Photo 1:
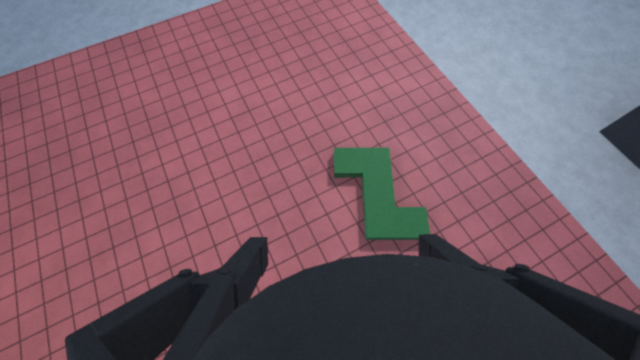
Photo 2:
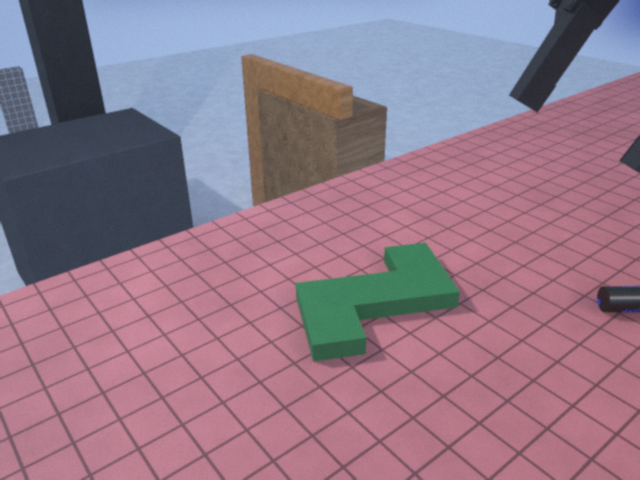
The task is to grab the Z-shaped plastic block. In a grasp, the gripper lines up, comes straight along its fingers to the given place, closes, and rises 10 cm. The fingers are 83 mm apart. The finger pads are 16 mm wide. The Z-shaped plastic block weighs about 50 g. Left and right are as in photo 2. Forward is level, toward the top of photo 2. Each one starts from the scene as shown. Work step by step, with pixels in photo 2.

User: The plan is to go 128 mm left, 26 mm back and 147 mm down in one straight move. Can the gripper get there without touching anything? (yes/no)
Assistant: Path of the gripper's tip: (572, 133) to (308, 398)
Height above the table: 121 mm to -27 mm
After 140 mm, a finger hits the Z-shaped plastic block at (364, 290).
Answer: no

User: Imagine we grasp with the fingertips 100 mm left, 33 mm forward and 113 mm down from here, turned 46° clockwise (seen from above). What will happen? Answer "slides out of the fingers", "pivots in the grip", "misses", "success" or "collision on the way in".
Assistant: Open fingertips: (315, 324) and (385, 258)
Their height above the table: 8 mm
Way in: a finger hits the Z-shaped plastic block at (401, 257).
Answer: collision on the way in
